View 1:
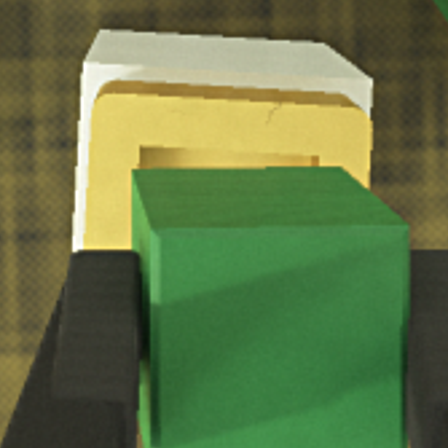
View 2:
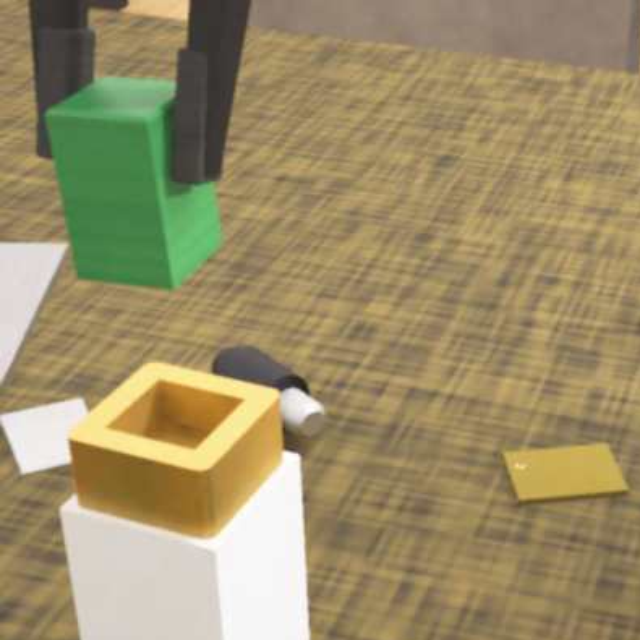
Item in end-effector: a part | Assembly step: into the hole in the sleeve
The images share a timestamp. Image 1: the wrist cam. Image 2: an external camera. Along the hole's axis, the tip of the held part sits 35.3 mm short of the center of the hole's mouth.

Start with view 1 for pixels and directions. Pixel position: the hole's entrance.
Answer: (224, 239)
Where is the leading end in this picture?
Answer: (235, 270)
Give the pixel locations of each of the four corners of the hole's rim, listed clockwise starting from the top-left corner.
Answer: (139, 145), (319, 155), (308, 333), (129, 323)
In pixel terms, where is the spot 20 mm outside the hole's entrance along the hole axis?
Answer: (231, 275)
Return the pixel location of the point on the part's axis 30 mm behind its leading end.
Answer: (277, 349)
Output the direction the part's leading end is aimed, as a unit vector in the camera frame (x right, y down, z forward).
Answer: [-0.08, -0.06, 0.99]
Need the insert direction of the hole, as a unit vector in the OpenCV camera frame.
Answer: [-0.02, -0.06, 1.00]
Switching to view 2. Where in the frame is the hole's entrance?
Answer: (176, 413)
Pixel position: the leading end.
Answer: (151, 264)
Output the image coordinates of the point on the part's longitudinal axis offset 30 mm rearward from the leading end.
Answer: (126, 110)
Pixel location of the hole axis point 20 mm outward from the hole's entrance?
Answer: (167, 326)
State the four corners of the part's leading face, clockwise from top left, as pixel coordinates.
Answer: (82, 280), (132, 239), (218, 249), (172, 290)
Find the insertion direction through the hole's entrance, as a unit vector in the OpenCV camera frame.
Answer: [-0.04, 0.85, 0.52]
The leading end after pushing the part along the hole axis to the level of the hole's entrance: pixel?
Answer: (169, 422)
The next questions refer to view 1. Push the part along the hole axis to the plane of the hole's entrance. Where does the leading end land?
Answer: (221, 208)
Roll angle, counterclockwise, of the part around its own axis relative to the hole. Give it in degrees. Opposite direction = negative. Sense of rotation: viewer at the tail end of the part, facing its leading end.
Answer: 4
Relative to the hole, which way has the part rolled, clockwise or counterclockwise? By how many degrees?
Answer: Counterclockwise, 4°
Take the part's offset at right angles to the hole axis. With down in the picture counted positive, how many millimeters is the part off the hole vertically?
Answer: -4 mm
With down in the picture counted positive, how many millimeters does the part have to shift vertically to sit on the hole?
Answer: 4 mm
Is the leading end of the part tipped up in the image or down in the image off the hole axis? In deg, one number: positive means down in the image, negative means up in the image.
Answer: 0
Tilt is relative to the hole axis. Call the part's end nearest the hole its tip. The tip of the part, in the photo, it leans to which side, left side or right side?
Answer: left
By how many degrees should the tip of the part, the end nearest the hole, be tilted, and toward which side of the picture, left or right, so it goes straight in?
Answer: 4° to the right
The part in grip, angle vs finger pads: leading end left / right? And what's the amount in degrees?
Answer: Left, 5°
